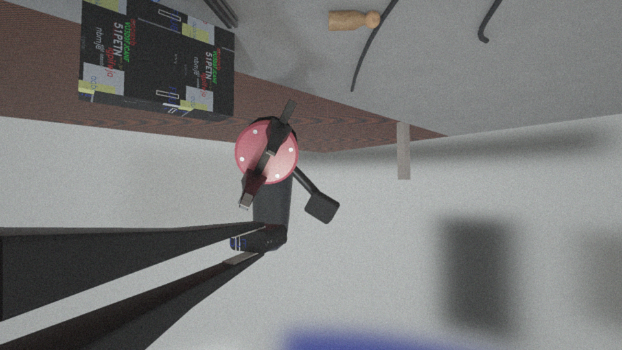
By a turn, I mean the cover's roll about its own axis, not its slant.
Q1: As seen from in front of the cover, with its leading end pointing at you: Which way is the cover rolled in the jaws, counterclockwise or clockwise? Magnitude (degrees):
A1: 1° clockwise
